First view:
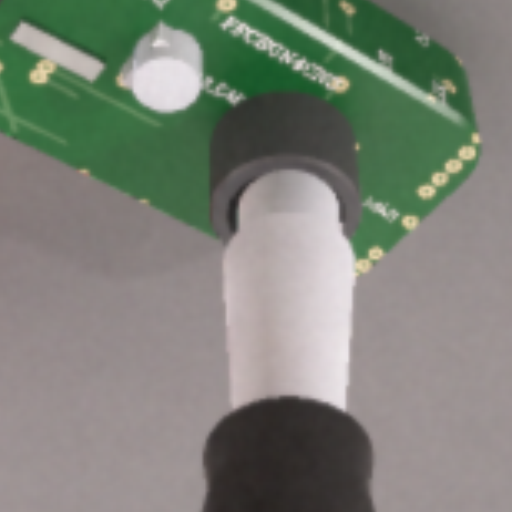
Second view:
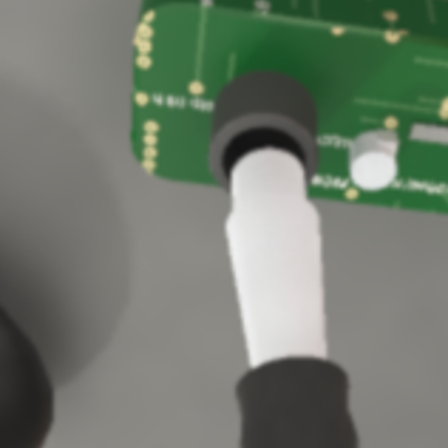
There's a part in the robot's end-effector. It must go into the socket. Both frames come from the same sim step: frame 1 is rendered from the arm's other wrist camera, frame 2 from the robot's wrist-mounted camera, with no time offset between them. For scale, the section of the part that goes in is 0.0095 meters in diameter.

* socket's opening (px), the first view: (285, 215)
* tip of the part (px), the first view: (288, 209)
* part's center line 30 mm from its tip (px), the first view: (288, 424)
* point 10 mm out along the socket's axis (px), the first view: (288, 290)
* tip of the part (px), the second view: (267, 175)
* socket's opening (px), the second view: (263, 162)
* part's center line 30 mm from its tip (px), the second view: (288, 359)
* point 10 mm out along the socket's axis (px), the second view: (263, 212)
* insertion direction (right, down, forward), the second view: [0.00, -0.78, 0.63]
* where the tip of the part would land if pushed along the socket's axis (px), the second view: (267, 171)
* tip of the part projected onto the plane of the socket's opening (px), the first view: (288, 204)
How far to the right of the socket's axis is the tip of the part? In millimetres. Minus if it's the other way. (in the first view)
+0.3
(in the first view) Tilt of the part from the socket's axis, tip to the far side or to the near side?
far side
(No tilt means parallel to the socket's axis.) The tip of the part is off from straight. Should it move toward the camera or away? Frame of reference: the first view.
toward
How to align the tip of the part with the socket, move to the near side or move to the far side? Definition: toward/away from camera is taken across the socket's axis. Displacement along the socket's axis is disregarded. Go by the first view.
far side
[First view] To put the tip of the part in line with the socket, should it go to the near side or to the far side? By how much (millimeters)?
far side, 1.5 mm
